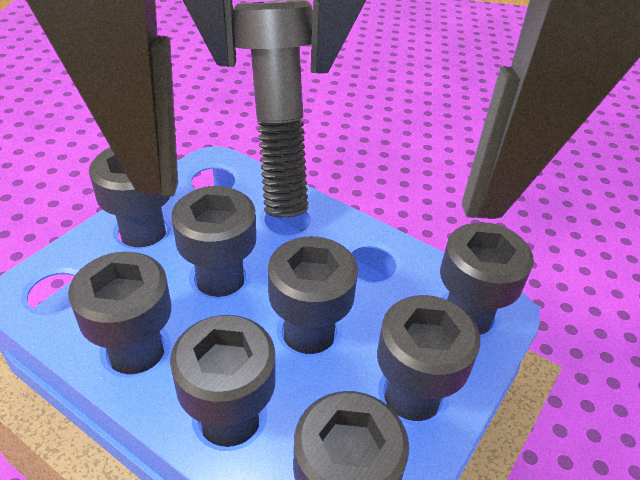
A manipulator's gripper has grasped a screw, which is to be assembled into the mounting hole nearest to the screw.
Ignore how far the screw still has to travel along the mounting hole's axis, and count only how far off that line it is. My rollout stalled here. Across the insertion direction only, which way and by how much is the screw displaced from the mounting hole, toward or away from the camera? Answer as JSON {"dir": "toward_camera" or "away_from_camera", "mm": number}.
{"dir": "toward_camera", "mm": 6.1}

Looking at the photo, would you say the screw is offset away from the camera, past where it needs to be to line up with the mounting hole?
No

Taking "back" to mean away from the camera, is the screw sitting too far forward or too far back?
too far forward

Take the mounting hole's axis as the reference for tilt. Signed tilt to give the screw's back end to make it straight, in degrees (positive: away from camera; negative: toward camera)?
-21°

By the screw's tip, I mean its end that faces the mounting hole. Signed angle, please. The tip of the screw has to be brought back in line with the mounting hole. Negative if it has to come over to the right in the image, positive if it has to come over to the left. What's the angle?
4°

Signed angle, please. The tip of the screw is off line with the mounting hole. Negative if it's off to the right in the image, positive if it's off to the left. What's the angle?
-4°

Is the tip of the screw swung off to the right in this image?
Yes.
